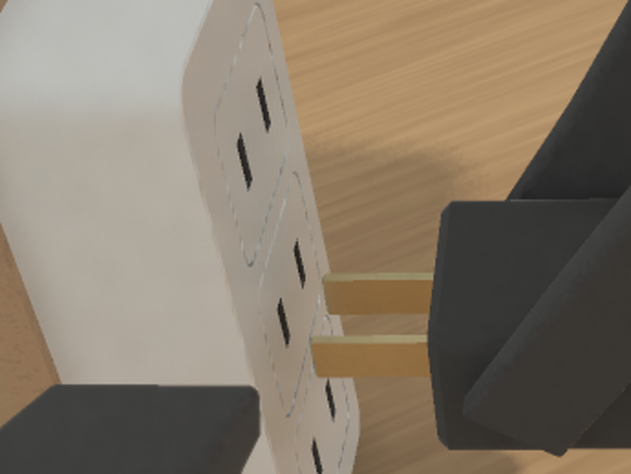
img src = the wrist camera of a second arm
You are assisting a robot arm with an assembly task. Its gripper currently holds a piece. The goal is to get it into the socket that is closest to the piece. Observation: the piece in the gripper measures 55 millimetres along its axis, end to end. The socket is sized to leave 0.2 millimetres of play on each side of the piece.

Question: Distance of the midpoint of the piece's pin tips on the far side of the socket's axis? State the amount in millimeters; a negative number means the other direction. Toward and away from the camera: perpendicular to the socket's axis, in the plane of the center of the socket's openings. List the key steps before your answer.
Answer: Tip at x=318, y=325, socket at x=291, y=293
Gap along the axis ≈ 5.7 mm
Pushed straight in, it lands at x=277, y=325
Its miss has a component of 14.5 px towards the camera
Scale that way ≈ 1.83 px/mm
Offset = 14.5 / 1.83 = 7.9 mm
Final answer: -7.9
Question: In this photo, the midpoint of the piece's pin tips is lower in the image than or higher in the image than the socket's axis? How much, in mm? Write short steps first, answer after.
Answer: Tip at x=318, y=325, socket at x=291, y=293
Gap along the axis ≈ 5.7 mm
Pushed straight in, it lands at x=277, y=325
Its miss has a component of 32.1 px down in the image
Scale that way ≈ 7.18 px/mm
Offset = 32.1 / 7.18 = 4.5 mm
Final answer: 4.5 mm lower
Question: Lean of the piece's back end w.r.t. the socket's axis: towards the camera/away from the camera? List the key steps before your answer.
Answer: If it were straight, the piece would be seen about 77° from end-on
It's seen about 80° from end-on
Its back end leans 80 - 77 = 3° away from the camera, so its tip points towards the camera
Final answer: Away
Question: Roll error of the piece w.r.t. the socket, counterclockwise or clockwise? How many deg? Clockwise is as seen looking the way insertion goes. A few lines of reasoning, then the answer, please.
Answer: Across its tip, its midline runs from x=315, y=307 to x=321, y=341
Matched to the socket, that would run from x=315, y=307 to x=321, y=341
So it's rolled about 0°
Final answer: 0°
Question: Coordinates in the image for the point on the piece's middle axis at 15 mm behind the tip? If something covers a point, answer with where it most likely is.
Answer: x=428, y=324
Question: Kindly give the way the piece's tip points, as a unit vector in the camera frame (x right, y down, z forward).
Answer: [-1.00, 0.01, 0.03]
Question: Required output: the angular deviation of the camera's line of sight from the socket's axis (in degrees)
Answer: 76
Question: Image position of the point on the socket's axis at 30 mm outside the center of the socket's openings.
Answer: x=502, y=290
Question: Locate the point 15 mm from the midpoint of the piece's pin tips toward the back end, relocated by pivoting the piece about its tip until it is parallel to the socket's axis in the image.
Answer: x=427, y=323
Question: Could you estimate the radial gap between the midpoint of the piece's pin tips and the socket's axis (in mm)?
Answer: 9.1
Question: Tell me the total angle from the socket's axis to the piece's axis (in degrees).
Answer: 3
